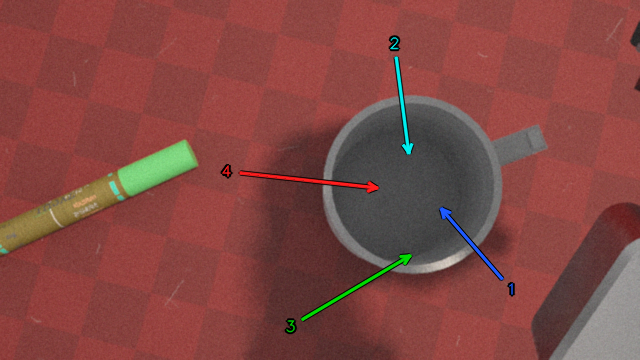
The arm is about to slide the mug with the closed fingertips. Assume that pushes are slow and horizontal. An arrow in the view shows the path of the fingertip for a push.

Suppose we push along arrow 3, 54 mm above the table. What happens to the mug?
It slides, and turns counterclockwise by about 15° (seen from above).
